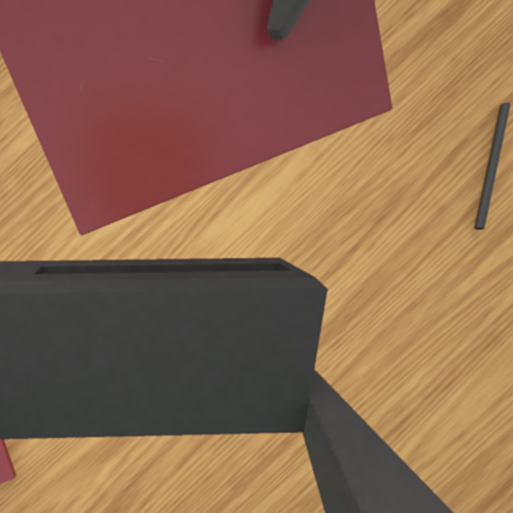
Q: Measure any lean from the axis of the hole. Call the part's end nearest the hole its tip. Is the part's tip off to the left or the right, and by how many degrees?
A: The right, 21°
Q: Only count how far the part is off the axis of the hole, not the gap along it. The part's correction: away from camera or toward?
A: Away from the camera.
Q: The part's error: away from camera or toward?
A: Toward the camera.
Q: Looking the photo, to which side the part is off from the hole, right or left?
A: Right
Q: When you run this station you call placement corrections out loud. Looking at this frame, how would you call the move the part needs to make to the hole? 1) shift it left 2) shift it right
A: 1
